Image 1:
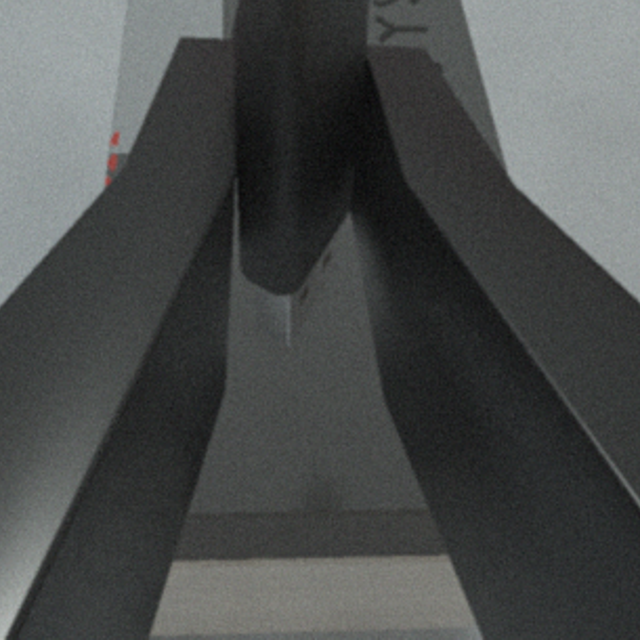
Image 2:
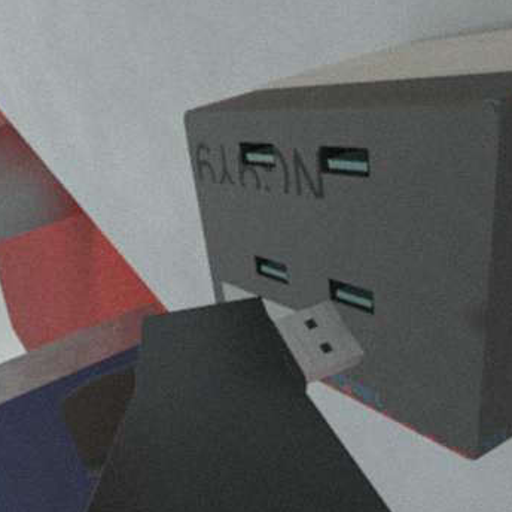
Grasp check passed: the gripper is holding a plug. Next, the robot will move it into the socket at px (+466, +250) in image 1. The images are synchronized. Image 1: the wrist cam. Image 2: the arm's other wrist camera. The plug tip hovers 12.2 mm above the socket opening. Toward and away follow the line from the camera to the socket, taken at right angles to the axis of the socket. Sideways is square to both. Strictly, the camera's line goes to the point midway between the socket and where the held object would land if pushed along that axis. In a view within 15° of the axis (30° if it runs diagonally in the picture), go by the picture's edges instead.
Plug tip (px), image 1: (298, 297)
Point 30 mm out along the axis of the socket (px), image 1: (518, 131)
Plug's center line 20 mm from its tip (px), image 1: (300, 184)
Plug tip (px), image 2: (344, 331)
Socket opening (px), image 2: (343, 161)
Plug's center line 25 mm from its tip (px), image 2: (217, 381)
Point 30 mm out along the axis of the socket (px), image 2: (203, 212)
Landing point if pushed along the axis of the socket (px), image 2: (394, 306)
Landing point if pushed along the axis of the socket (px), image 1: (291, 337)
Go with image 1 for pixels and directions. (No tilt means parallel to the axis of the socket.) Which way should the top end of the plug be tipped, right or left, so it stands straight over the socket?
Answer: It should be tipped right.
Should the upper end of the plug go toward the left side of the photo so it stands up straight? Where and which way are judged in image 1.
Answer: No
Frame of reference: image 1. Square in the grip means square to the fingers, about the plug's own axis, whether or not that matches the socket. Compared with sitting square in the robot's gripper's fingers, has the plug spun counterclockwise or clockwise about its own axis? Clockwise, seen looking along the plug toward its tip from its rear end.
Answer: Clockwise
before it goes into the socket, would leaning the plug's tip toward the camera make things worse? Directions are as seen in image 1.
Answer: yes
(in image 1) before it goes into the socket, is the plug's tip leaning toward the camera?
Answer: yes
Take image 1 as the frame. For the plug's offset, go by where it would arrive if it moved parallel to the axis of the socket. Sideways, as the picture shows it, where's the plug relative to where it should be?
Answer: Too far left
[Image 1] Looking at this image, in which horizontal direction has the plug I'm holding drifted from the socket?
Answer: To the left.
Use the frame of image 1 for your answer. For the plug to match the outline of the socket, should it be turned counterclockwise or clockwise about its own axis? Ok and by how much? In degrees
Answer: Counterclockwise, 34°
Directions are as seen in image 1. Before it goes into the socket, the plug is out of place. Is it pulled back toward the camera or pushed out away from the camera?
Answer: Pulled back
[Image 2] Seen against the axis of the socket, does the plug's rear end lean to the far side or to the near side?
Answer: Far side
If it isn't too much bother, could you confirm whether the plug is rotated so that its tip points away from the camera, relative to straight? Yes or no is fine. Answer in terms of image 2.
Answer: No
